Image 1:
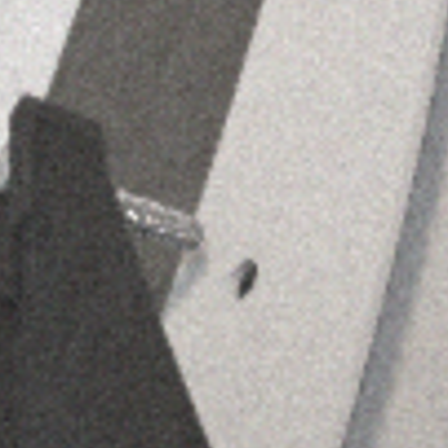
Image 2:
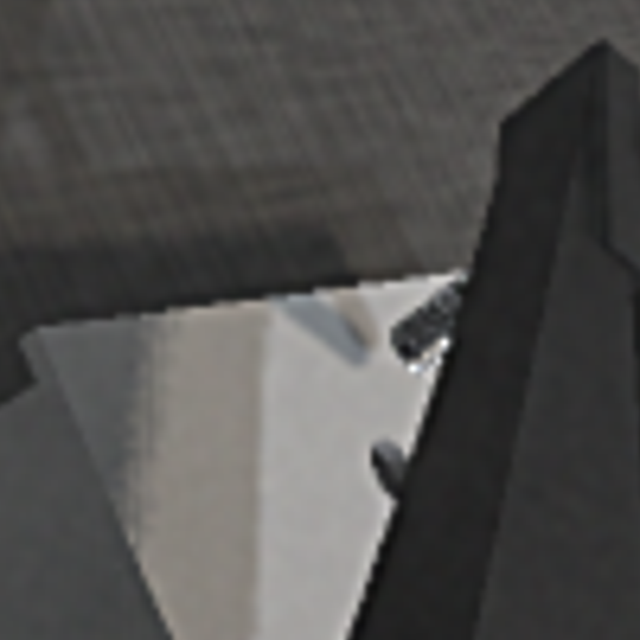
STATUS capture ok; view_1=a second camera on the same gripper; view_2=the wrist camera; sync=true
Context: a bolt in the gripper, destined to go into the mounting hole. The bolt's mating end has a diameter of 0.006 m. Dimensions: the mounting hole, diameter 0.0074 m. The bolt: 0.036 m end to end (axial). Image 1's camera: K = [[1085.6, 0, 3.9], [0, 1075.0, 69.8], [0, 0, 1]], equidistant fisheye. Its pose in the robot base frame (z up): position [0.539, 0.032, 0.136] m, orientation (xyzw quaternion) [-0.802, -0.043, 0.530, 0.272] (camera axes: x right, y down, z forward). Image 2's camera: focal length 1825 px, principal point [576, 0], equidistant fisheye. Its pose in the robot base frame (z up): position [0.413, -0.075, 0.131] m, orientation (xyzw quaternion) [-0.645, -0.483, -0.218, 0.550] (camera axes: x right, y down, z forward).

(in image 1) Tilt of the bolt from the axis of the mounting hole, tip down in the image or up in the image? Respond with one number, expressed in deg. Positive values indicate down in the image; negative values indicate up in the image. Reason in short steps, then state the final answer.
Tip at [197, 237]
30 mm back along its center line: [36, 177]
If it were straight, that would be at [52, 157]
The difference has a component of 24.7 px down in the image
At about 6.3 px/mm, that's 24.7 / 6.3 = 3.9 mm
Its rear end leans asin(3.9 / 30) = 7° that way, so its tip points up in the image
Final answer: -7
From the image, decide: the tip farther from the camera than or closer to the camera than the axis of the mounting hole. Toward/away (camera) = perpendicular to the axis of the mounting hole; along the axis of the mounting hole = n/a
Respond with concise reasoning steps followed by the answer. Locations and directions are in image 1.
Image 1: tip at [197, 237], mounting hole at [241, 280]
Image 2: tip at [410, 350], mounting hole at [394, 471]
Let g be the gap along the axis, d the offset away from image 1's camera, and s the offset downward in image 1
s ≈ -2.7 mm
In image 1 it looks 9.9 mm out along the axis: 0.84 g + 0.55 d + 0.01 s = 9.9
In image 2 it looks -10.3 mm across the axis (down is positive): -0.91 d - 0.42 s = -10.3
Solving: g = 3.6 mm, d = 12.6 mm
Final answer: farther
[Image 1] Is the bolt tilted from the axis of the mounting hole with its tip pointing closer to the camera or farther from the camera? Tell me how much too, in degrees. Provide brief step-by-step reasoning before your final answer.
If it were straight, the bolt would be seen about 60° from end-on
It's seen about 65° from end-on
Its rear end leans 65 - 60 = 5° farther from the camera, so its tip points closer to the camera
Final answer: 5° closer
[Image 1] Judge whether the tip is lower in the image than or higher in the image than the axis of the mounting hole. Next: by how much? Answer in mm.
2.7 mm higher
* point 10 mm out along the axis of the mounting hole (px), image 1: [194, 255]
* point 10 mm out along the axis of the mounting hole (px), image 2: [475, 430]
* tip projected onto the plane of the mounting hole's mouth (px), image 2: [382, 365]
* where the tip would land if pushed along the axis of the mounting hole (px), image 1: [214, 246]
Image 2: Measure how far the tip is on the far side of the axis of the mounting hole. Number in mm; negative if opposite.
8.1
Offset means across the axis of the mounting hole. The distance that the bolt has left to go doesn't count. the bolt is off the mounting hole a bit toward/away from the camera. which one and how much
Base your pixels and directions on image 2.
away, 8.1 mm
